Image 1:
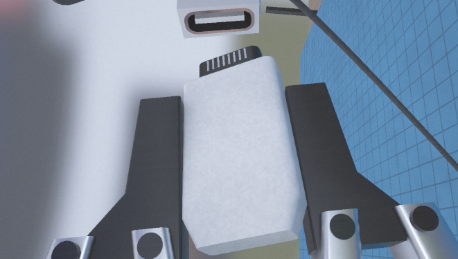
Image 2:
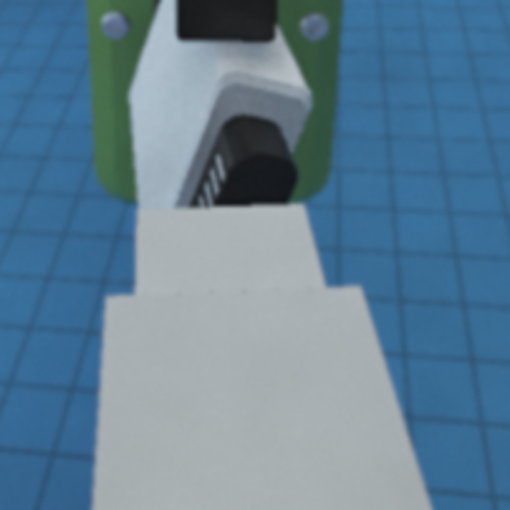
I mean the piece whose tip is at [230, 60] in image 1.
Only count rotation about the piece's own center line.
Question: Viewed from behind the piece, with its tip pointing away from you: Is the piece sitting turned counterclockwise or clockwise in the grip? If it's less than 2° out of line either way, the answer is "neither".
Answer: counterclockwise
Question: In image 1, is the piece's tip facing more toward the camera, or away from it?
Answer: away
